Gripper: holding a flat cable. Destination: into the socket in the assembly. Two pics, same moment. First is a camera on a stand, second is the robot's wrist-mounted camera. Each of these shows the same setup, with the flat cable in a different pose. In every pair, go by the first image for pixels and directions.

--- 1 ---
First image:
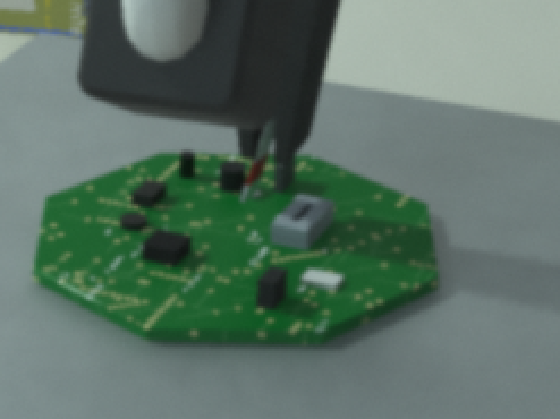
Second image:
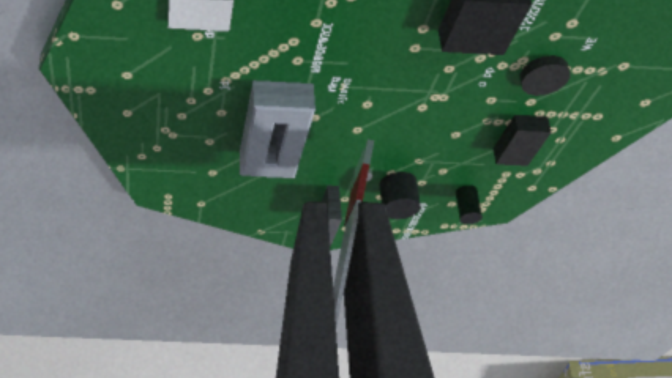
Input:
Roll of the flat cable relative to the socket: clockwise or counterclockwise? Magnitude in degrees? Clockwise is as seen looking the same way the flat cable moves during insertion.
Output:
2° counterclockwise

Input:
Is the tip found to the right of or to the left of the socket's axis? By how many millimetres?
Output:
13 mm left

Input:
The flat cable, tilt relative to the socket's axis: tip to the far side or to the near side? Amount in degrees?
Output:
3° to the near side

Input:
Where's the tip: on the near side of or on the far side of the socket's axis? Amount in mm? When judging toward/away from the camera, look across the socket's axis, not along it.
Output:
4 mm to the far side
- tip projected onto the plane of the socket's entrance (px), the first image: x=248, y=201
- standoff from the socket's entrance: 1 mm

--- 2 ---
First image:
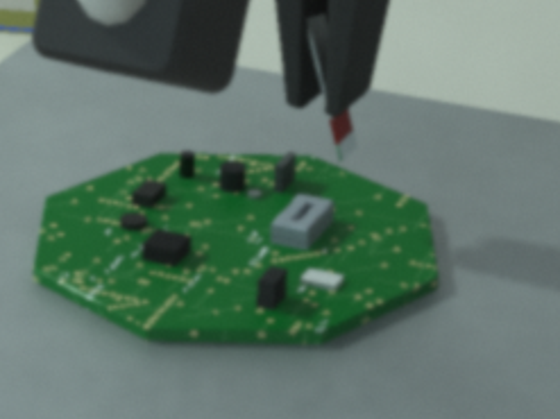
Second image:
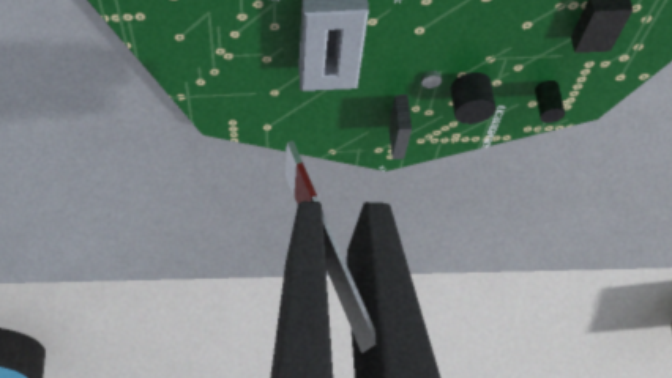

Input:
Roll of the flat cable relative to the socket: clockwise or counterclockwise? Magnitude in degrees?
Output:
1° clockwise

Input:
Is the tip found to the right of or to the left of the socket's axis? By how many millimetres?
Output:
9 mm right

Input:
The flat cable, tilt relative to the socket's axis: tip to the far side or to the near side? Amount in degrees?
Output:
6° to the near side

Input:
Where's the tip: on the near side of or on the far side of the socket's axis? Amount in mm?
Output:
7 mm to the far side
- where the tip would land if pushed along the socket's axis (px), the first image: x=345, y=199
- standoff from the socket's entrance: 11 mm

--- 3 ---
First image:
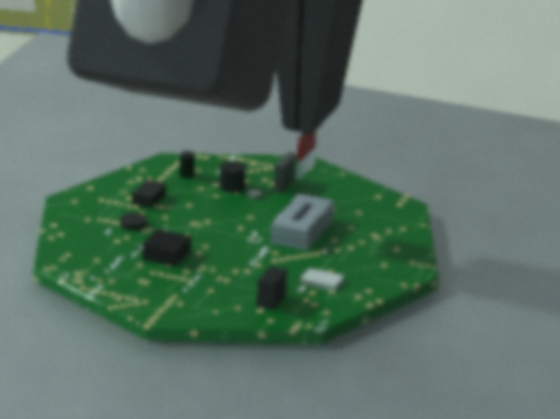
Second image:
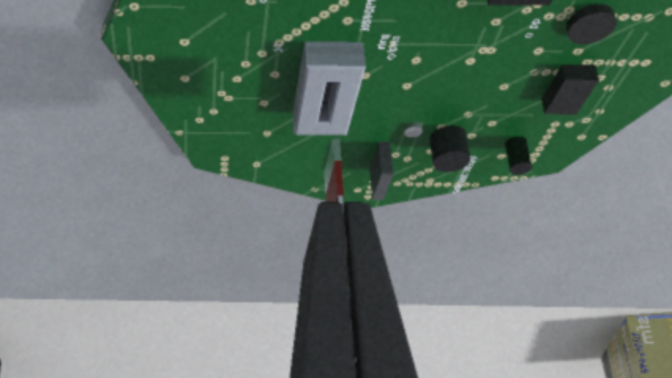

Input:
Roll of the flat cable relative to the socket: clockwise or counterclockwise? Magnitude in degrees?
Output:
0°

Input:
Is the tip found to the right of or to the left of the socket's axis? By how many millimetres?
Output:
0 mm

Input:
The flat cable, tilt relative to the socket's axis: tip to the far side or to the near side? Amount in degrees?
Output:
0°

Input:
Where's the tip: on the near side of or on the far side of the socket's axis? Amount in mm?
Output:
0 mm
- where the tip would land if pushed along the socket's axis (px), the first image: x=303, y=211
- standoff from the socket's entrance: 10 mm

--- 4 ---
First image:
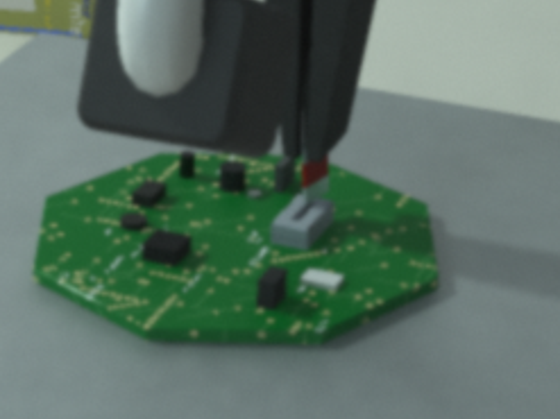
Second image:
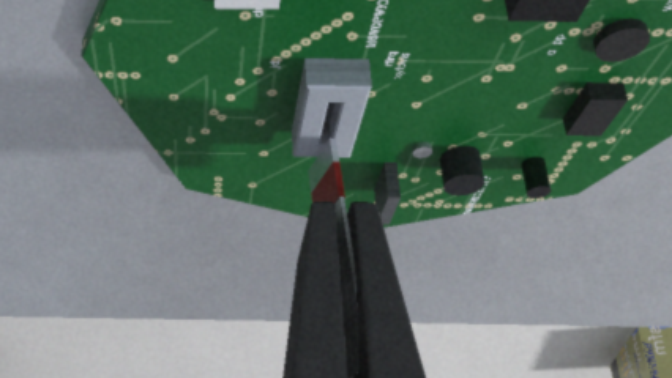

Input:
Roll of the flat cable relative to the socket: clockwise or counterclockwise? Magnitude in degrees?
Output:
13° clockwise

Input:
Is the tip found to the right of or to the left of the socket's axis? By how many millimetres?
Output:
3 mm right

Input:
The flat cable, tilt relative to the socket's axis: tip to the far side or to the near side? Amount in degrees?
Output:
2° to the near side

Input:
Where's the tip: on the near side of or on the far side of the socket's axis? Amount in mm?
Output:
7 mm to the far side
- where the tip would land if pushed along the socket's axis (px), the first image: x=315, y=198
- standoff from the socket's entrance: 0 mm

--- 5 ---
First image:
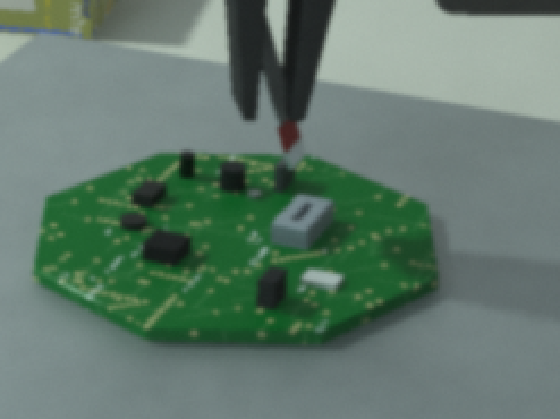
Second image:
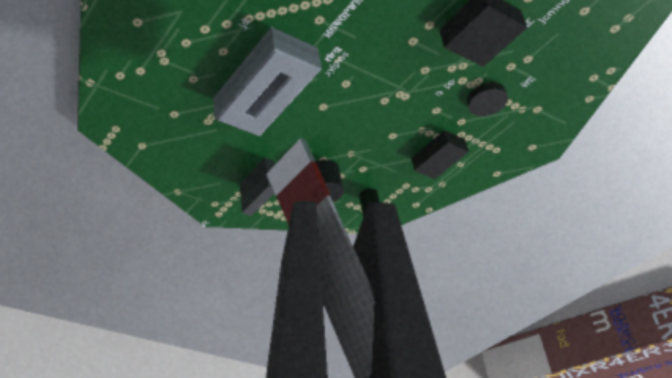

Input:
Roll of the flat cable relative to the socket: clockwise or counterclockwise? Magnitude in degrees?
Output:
2° counterclockwise

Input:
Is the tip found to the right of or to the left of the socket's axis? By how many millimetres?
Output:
2 mm left

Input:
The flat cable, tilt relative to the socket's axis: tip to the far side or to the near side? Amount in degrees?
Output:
7° to the near side

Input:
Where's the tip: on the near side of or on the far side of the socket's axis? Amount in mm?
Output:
1 mm to the far side
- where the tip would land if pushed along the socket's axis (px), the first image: x=294, y=209
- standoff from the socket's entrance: 12 mm

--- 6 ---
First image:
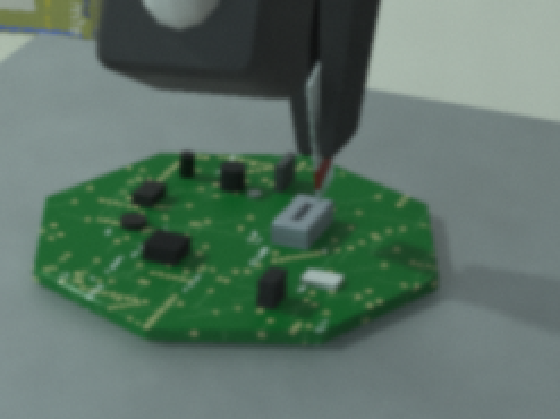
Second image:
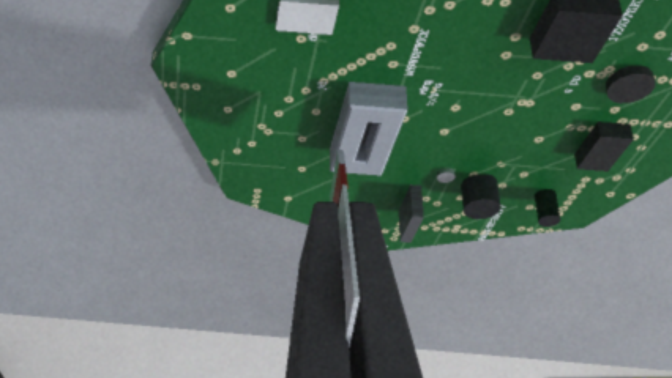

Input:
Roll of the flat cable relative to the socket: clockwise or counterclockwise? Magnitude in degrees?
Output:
2° counterclockwise

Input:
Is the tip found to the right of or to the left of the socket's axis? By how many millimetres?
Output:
5 mm right

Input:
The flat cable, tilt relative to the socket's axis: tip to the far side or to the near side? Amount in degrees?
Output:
21° to the far side

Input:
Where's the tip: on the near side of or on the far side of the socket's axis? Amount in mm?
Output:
1 mm to the near side
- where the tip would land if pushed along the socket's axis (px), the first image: x=323, y=214
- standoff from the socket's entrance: 6 mm
